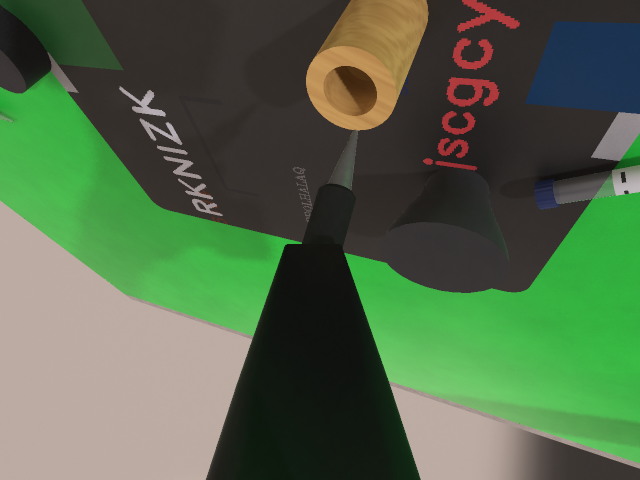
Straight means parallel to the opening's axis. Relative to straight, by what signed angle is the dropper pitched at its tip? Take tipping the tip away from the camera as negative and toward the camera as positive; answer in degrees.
+15°

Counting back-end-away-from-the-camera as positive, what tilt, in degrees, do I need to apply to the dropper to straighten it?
-15 degrees

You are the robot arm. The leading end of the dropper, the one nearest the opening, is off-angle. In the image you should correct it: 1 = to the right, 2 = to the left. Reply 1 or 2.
1

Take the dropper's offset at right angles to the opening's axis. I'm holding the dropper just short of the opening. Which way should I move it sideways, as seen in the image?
Left.

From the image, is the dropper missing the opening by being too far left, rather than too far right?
No
